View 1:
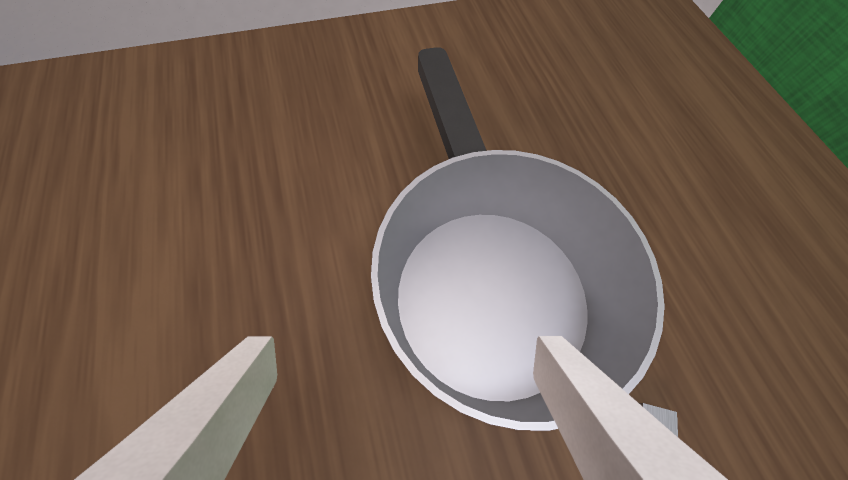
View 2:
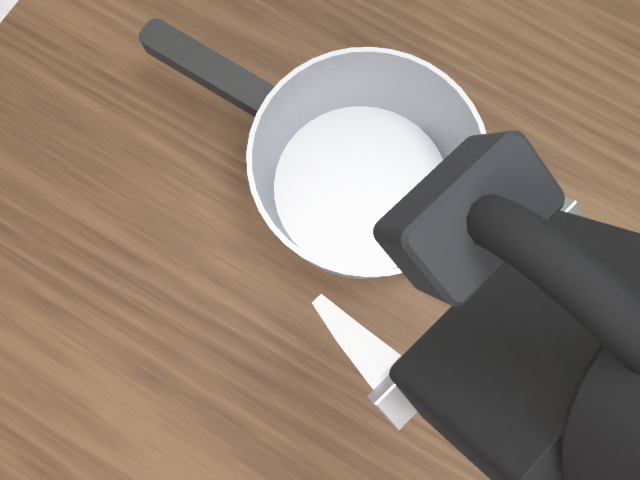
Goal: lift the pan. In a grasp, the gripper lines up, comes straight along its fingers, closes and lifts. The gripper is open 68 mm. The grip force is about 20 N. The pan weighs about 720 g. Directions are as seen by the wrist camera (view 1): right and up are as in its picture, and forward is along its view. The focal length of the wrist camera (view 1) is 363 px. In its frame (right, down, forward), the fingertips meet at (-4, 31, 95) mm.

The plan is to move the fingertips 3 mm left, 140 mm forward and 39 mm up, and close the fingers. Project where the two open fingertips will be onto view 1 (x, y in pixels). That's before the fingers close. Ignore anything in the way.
(359, 226) and (465, 227)

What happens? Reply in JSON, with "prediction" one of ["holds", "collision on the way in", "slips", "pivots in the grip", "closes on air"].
{"prediction": "pivots in the grip"}

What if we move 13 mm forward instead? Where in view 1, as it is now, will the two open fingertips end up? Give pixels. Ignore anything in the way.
(294, 342) and (521, 341)

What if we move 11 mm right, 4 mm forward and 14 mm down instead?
(321, 402) and (568, 400)

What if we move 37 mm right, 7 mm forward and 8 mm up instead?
(420, 320) and (659, 320)

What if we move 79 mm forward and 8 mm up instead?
(343, 285) and (485, 286)
